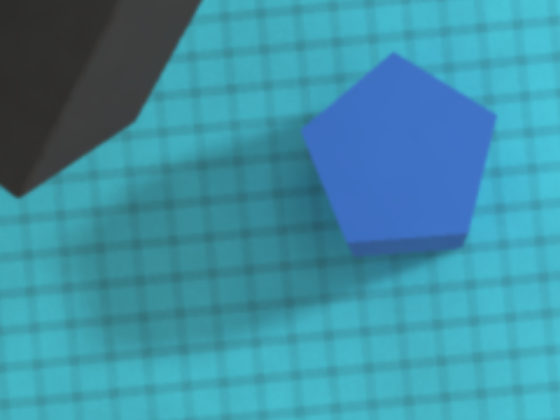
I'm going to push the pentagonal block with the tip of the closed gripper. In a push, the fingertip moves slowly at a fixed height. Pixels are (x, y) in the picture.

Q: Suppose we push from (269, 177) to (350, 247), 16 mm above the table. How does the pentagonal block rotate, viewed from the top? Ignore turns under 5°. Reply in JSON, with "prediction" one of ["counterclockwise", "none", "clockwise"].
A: {"prediction": "counterclockwise"}
